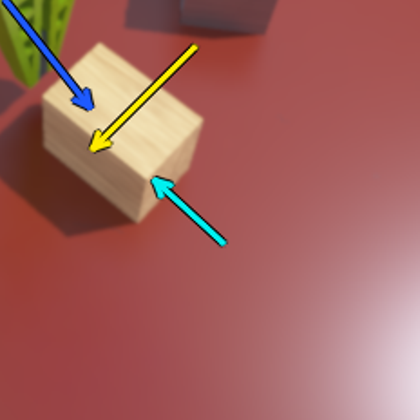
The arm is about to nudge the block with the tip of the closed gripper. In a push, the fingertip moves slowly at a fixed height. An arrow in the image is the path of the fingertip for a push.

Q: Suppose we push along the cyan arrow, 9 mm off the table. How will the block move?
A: It slides along with almost no turn.
